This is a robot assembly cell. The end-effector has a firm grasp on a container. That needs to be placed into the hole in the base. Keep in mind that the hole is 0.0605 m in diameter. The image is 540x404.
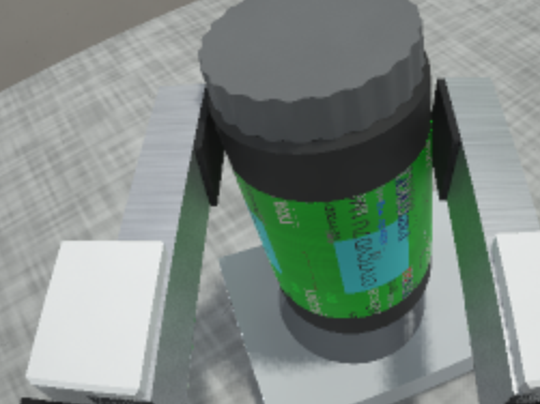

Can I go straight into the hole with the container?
Not yet. Swing the container's tail end 9.1 degrees to the right, pivoting on its lower end. Shift the container 2.2 mm nearer to the camera. Then push it straight in.
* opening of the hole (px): (352,295)
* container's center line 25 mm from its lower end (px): (347,229)
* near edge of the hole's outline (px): (344,363)
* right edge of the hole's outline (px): (425,302)
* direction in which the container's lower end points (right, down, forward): [0.18, 0.67, 0.72]
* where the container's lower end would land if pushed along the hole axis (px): (352,290)
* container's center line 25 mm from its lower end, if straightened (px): (358,230)
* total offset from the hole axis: 2.2 mm
